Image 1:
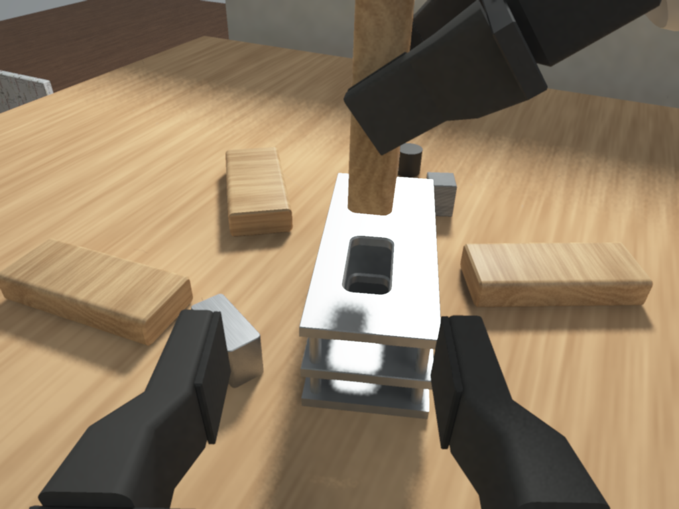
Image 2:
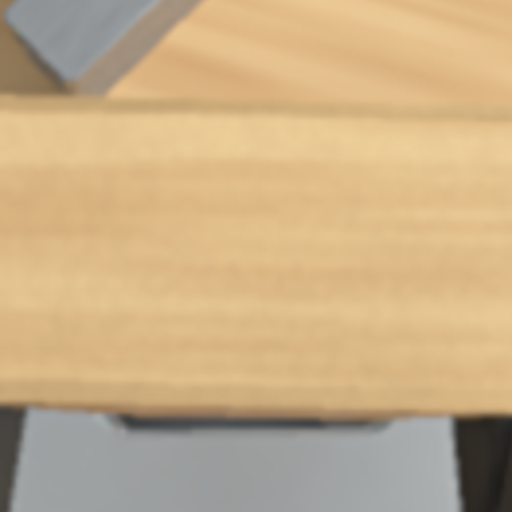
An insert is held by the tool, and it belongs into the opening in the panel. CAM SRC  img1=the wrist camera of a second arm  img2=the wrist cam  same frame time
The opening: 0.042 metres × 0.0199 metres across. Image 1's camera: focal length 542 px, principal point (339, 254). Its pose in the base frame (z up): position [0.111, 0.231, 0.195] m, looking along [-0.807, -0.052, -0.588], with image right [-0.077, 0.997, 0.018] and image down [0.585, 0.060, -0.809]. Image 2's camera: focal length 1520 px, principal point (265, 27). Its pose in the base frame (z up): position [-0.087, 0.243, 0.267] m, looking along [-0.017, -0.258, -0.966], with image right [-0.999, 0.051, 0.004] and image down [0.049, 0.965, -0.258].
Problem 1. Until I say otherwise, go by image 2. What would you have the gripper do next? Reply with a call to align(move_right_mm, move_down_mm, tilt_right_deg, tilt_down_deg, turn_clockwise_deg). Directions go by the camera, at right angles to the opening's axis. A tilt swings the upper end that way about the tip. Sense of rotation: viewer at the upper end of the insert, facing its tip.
align(-0.1, 0.1, 0, 0, -2)
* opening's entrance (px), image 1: (369, 262)
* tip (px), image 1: (373, 191)
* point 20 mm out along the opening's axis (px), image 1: (371, 225)
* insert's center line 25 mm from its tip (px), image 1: (377, 134)
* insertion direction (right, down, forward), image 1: [-0.02, 0.81, 0.59]
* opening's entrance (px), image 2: (246, 355)
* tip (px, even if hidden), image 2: (244, 338)
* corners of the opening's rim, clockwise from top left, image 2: (98, 286), (392, 282), (397, 427), (96, 431)
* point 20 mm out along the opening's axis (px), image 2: (245, 347)
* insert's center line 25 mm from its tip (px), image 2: (242, 324)
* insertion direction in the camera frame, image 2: [0.00, 0.26, 0.97]
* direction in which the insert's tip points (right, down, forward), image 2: [0.00, 0.25, 0.97]
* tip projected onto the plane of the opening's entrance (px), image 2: (247, 355)
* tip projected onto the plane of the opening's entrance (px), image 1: (369, 262)
